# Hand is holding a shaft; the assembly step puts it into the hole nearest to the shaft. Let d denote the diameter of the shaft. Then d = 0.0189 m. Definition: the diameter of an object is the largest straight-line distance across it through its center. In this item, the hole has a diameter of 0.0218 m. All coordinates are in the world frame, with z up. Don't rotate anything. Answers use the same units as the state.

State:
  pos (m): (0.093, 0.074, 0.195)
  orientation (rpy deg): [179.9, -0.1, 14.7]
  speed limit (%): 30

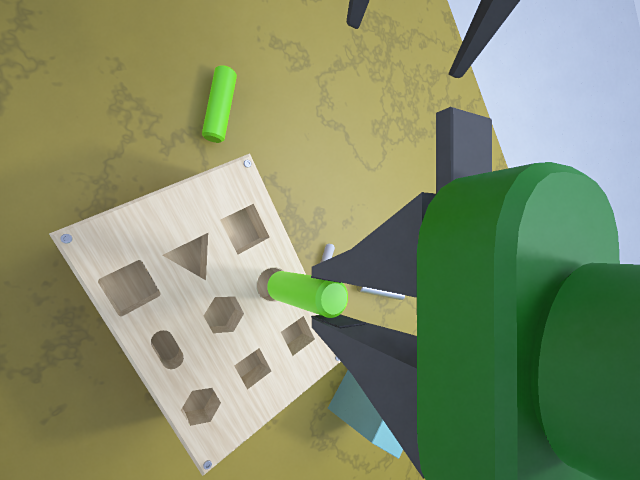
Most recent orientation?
[179.9, -0.1, 14.7]
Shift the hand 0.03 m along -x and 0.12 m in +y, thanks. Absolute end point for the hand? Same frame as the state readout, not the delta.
(0.063, 0.194, 0.195)
